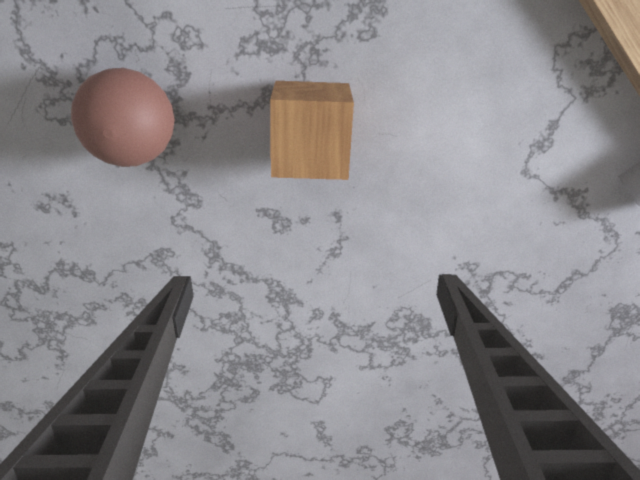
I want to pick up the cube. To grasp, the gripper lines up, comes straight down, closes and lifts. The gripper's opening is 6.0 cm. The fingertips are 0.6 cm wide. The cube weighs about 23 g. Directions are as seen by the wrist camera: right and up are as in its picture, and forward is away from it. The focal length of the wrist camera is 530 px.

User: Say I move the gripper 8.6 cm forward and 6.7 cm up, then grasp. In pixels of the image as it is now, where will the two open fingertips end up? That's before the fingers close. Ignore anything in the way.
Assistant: (243, 102) and (390, 102)

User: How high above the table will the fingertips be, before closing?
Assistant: 3.0 cm

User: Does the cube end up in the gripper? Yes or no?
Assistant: Yes

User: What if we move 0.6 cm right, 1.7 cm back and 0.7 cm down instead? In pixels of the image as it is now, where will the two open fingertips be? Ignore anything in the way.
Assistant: (200, 328) and (481, 326)

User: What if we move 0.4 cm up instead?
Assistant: (192, 271) and (437, 269)

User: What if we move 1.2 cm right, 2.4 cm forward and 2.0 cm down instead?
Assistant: (252, 348) and (459, 347)

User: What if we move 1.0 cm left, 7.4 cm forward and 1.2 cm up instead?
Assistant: (213, 237) and (369, 236)

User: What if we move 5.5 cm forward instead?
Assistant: (230, 272) and (402, 271)

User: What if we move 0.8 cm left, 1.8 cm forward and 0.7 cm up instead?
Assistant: (181, 256) and (395, 255)

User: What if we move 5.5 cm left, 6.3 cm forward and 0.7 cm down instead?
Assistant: (83, 291) and (248, 290)

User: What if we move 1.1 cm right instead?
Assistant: (238, 286) and (483, 284)
